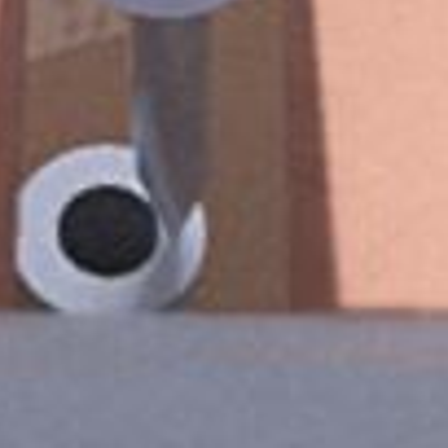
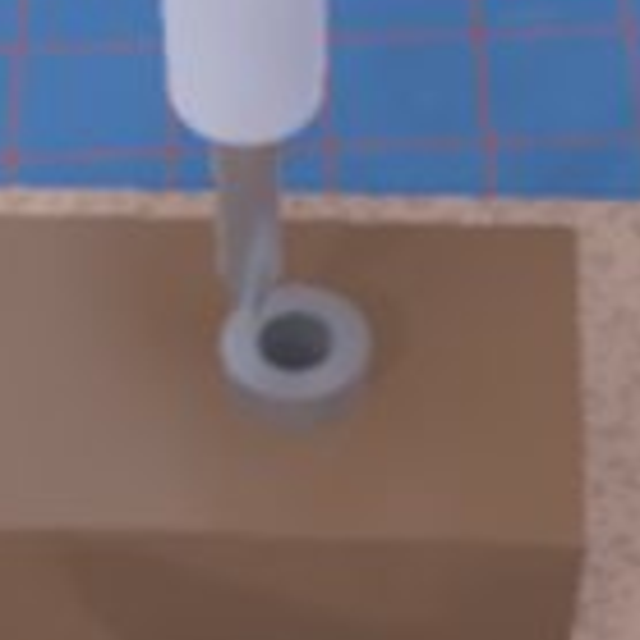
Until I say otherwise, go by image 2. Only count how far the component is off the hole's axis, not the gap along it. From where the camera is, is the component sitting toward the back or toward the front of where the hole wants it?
back

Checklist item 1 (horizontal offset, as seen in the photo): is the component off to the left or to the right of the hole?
Left

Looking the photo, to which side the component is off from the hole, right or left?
Left

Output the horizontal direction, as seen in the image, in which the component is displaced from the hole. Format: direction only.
left

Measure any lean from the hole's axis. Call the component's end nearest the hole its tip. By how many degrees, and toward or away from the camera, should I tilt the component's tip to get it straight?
5 degrees, toward the camera.

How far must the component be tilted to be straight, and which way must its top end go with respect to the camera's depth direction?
5 degrees, top end away from the camera

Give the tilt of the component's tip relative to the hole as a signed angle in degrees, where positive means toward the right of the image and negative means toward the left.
-2°

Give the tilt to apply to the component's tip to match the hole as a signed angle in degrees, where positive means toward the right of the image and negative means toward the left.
+2°

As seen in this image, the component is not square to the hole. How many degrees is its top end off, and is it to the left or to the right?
2 degrees, to the right
